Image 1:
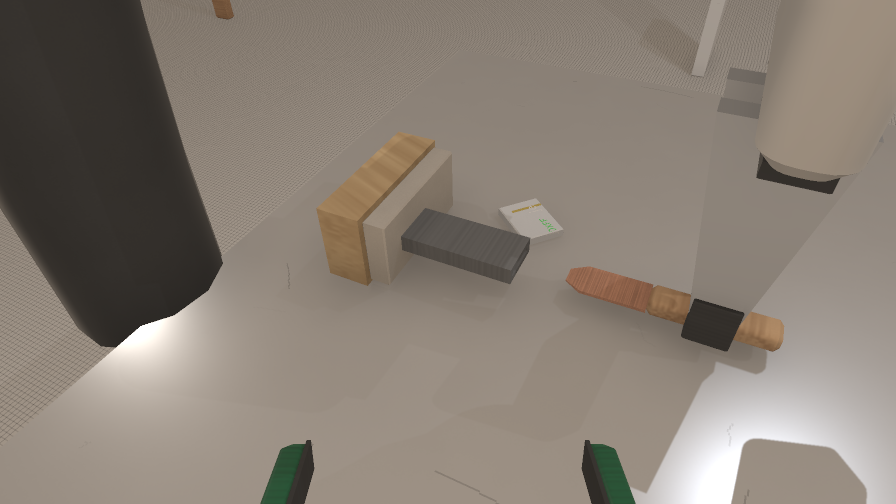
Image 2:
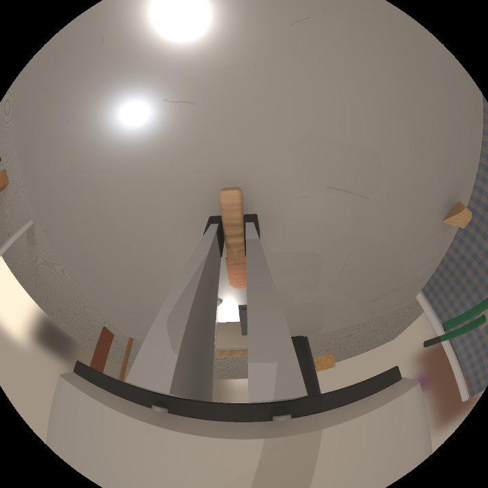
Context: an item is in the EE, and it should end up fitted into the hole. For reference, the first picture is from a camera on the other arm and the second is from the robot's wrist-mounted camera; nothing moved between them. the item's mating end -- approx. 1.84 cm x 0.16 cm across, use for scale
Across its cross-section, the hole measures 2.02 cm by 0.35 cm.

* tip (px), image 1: (568, 274)
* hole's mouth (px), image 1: (520, 260)
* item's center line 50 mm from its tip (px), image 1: (673, 305)
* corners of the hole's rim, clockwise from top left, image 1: (528, 245), (527, 250), (512, 276), (512, 271)
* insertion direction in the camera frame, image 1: [-0.90, -0.28, 0.34]
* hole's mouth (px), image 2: (251, 307)
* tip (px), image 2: (240, 288)
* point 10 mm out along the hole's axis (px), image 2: (251, 302)
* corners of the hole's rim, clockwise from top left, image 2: (241, 307), (261, 305), (261, 308), (241, 310)
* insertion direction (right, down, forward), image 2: [0.05, 0.80, 0.60]
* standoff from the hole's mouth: 21.8 mm
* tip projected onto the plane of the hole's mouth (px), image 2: (241, 301)
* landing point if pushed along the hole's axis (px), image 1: (526, 262)

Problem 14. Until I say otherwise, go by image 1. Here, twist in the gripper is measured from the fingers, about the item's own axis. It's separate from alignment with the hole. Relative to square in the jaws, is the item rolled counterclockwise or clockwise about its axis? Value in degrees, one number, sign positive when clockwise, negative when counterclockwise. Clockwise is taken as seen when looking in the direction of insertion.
-2

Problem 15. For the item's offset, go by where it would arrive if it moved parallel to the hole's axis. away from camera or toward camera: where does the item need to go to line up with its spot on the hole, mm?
toward camera, 13.5 mm

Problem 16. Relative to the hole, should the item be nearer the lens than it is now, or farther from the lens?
Nearer

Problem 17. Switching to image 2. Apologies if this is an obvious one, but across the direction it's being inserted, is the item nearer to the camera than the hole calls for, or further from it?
further
